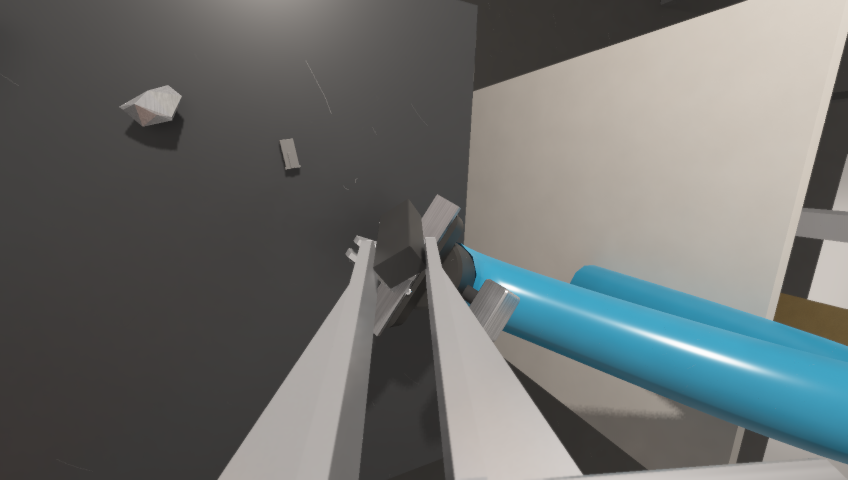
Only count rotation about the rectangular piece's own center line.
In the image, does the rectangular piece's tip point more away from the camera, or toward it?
Away
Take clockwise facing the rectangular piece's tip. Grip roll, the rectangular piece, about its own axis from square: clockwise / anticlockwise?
Clockwise
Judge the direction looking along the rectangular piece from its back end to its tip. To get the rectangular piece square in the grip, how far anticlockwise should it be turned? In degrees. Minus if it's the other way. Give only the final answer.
-31
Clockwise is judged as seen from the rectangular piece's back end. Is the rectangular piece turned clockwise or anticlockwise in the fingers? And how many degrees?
Anticlockwise, 31°
